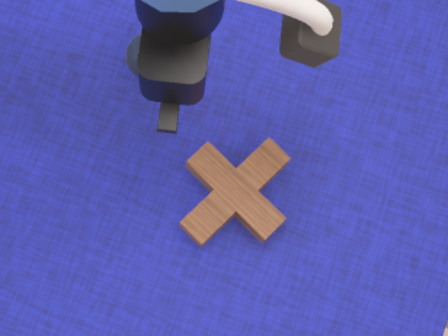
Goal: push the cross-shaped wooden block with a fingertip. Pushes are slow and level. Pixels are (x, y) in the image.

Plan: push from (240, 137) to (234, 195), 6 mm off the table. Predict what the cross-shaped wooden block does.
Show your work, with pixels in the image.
In the image, it goes mostly down.
The center of mass is at (235, 192).
The push's line passes through the center of mass.
Pushing down, through the center of mass, slides it with almost no turn.
Answer: It slides along with almost no turn.
